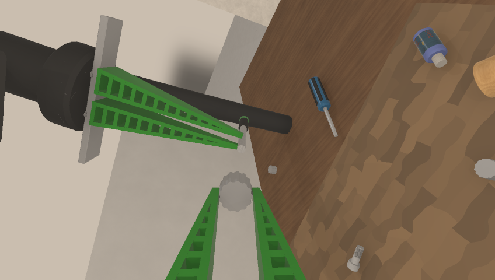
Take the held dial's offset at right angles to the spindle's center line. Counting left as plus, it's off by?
1.3 mm
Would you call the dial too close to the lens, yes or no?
No
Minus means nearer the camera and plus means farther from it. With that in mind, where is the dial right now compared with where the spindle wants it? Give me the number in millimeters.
+3.1 mm
